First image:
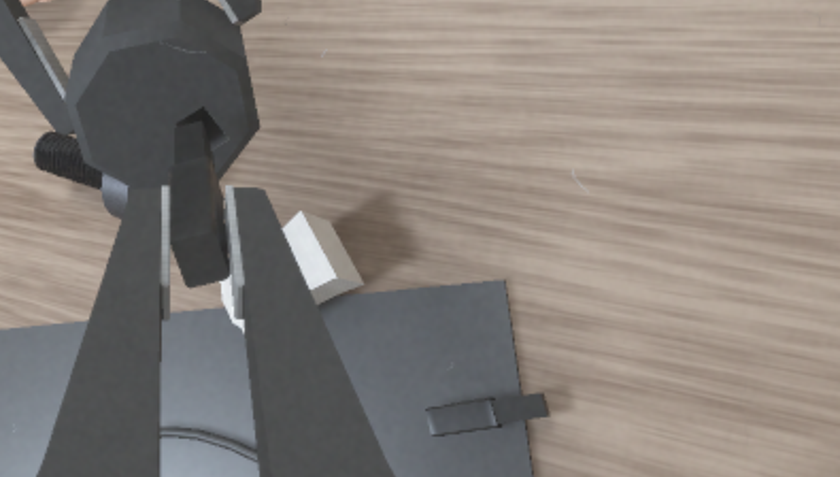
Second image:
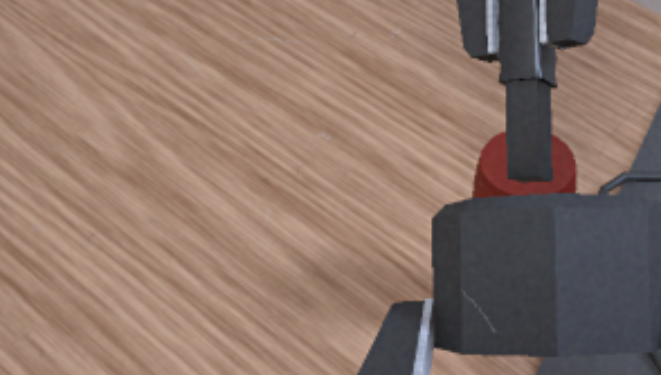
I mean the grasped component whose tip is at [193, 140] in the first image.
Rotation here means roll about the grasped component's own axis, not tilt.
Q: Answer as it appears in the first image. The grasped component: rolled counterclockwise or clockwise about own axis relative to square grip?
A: counterclockwise
